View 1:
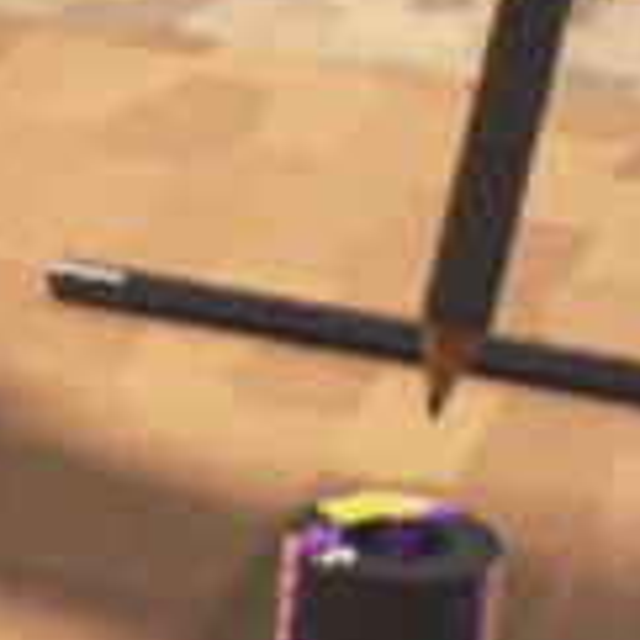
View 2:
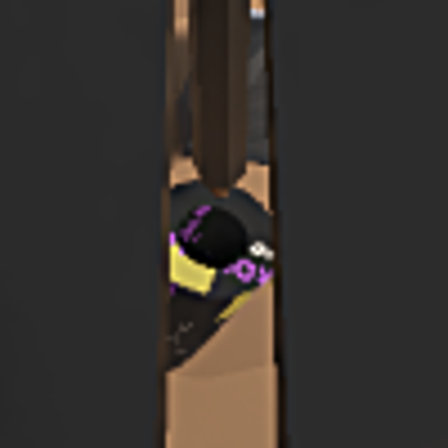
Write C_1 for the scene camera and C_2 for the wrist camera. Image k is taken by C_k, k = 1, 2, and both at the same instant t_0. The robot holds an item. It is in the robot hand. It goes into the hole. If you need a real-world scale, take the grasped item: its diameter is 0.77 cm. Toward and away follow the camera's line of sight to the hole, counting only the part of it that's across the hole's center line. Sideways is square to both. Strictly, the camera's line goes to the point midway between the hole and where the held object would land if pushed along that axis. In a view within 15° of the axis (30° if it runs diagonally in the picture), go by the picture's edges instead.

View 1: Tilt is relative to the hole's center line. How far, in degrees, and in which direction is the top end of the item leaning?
8° to the right

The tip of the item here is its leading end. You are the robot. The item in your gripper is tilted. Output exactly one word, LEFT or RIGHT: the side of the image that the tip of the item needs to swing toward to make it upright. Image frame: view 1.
RIGHT

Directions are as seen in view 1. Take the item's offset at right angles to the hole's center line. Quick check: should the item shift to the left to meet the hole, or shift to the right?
It should shift to the left.

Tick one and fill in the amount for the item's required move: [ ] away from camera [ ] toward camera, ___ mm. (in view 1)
Toward camera, 1.6 mm

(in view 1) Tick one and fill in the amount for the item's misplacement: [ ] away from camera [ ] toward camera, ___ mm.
Away from camera, 1.6 mm

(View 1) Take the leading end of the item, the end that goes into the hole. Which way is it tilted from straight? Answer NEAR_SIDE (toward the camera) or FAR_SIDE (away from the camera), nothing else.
NEAR_SIDE

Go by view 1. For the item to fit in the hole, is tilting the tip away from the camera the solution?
Yes
